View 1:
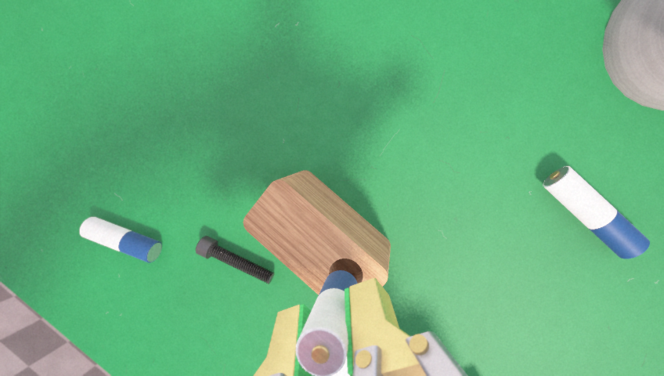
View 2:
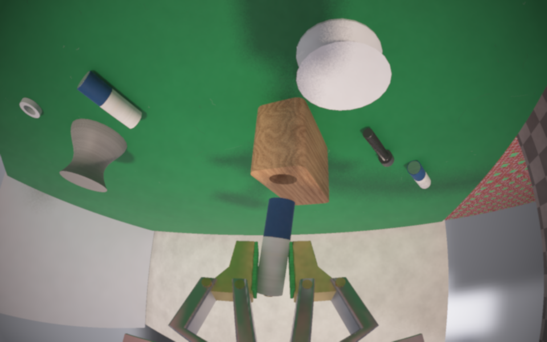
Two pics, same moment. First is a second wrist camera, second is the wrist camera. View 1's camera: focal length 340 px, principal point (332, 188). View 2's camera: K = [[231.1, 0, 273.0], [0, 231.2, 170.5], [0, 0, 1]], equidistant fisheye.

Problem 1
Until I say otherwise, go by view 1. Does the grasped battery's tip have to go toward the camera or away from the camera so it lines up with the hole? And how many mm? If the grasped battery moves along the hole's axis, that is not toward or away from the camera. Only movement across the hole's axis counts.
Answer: 0.0 mm

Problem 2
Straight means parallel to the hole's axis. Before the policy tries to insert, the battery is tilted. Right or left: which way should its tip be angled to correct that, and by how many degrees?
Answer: Right, 2 degrees

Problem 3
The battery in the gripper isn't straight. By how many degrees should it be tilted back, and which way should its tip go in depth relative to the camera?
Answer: 5°, tip toward the camera

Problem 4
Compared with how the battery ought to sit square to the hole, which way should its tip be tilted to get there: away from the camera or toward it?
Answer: Toward it
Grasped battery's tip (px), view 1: (341, 286)
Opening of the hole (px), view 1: (345, 274)
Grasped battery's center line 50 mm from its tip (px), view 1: (320, 353)
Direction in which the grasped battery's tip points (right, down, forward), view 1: [0.14, -0.08, 0.99]
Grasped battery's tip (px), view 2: (282, 200)
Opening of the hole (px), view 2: (283, 179)
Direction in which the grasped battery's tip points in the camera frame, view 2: [0.14, -0.92, 0.36]
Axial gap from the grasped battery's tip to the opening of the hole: 12.3 mm
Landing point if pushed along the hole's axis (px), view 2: (283, 179)
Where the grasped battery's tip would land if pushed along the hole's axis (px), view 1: (345, 275)

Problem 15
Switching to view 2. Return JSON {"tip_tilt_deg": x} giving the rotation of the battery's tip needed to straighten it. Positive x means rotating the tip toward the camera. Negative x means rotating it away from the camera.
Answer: {"tip_tilt_deg": -2}

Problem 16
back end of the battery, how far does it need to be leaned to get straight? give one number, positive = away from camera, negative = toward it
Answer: -2°
